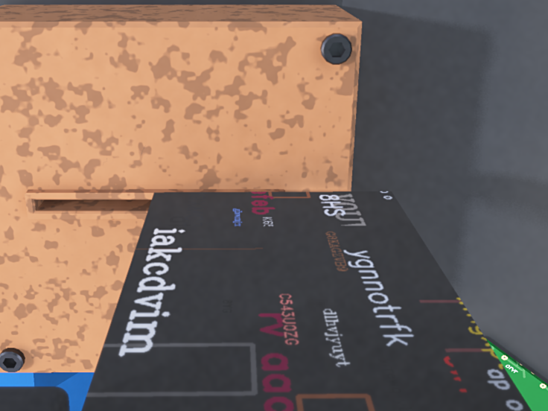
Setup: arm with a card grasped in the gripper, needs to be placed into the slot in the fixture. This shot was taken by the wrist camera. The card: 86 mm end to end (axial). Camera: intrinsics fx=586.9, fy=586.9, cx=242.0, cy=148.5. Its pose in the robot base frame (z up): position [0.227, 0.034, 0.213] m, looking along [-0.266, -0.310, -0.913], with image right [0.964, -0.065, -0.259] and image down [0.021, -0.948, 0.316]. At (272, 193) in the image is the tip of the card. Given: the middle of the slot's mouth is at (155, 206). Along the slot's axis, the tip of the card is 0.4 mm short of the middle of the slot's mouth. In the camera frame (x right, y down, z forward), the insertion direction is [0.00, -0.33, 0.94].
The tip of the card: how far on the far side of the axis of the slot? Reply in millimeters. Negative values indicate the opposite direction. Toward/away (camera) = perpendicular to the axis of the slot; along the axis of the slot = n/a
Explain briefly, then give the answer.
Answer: Tip at (272, 193), slot at (155, 206)
Gap along the axis ≈ 0.4 mm
Pushed straight in, it lands at (272, 192)
Its miss has a component of 25.7 px closer to the camera
Scale that way ≈ 3.99 px/mm
Offset = 25.7 / 3.99 = 6.4 mm
So: -6.4

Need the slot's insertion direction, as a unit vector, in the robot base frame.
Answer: [-0.26, 0.02, -0.97]

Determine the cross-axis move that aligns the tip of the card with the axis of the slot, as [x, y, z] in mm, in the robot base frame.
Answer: [-26.2, -1.6, 7.0]

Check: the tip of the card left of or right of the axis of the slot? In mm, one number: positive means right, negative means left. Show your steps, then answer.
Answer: Tip at (272, 193), slot at (155, 206)
Gap along the axis ≈ 0.4 mm
Pushed straight in, it lands at (272, 192)
Its miss has a component of 114.9 px right
Scale that way ≈ 4.36 px/mm
Offset = 114.9 / 4.36 = 26.4 mm
So: 26.4

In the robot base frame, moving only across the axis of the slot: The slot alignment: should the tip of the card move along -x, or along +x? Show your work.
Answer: Move right ≈ -26.4 mm, along [0.95, -0.18, -0.26]
Move farther from the camera ≈ 6.4 mm, along [-0.18, -0.98, 0.03]
x: -26.4 × 0.95 + 6.4 × -0.18 = -26.2 mm
So: -x

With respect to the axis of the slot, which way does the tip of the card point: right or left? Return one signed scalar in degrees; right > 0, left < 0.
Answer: -1

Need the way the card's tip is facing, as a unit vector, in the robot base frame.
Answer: [-0.27, 0.02, -0.96]

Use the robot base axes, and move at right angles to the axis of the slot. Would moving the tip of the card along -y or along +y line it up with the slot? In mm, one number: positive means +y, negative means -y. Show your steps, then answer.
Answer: Move right ≈ -26.4 mm, along [0.95, -0.18, -0.26]
Move farther from the camera ≈ 6.4 mm, along [-0.18, -0.98, 0.03]
y: -26.4 × -0.18 + 6.4 × -0.98 = -1.5 mm
So: -1.5
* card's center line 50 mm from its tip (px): (293, 327)
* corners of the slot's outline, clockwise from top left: (33, 200), (277, 200), (277, 211), (35, 211)
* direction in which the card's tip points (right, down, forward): [-0.01, -0.32, 0.95]
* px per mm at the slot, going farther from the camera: 3.9
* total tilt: 1°
